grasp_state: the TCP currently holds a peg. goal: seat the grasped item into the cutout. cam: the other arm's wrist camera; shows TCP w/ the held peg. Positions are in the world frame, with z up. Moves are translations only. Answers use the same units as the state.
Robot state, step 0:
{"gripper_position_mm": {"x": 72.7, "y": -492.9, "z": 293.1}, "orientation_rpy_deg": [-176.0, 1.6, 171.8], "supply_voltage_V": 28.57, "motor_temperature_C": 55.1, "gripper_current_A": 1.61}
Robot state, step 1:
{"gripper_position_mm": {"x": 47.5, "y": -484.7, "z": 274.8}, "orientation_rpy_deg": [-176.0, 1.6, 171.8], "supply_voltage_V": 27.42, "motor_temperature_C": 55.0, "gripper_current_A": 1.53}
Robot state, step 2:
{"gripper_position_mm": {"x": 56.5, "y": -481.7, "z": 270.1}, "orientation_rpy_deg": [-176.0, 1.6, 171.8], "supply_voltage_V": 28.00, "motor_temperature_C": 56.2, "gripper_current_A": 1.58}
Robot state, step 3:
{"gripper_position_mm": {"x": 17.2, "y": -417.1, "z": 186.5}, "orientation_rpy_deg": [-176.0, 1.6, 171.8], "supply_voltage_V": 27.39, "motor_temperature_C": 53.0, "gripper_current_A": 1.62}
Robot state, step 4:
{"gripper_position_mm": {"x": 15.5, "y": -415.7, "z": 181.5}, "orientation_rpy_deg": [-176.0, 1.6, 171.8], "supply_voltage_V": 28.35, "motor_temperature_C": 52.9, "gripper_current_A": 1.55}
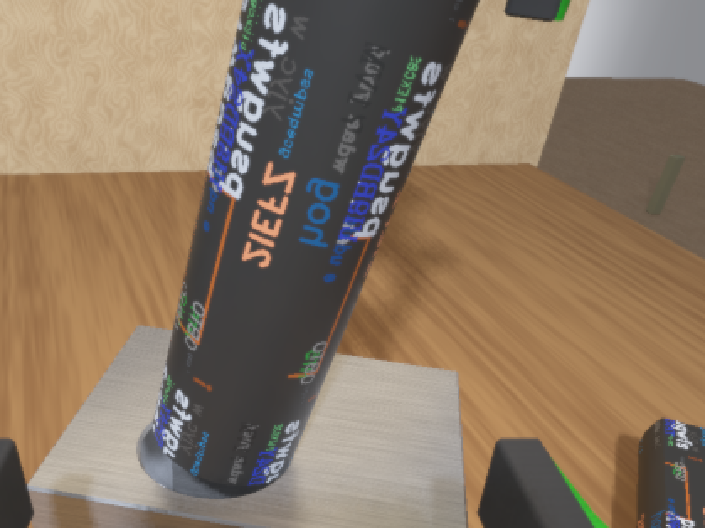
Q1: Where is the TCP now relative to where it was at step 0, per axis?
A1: {"x": -57.2, "y": 77.2, "z": -111.6}
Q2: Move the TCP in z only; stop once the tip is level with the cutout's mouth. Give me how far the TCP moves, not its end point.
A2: {"x": 0.0, "y": 0.0, "z": -5.1}
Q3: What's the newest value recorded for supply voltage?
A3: 28.35 V
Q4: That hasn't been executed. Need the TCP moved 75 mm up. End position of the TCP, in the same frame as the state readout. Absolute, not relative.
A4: {"x": 15.5, "y": -415.7, "z": 256.5}
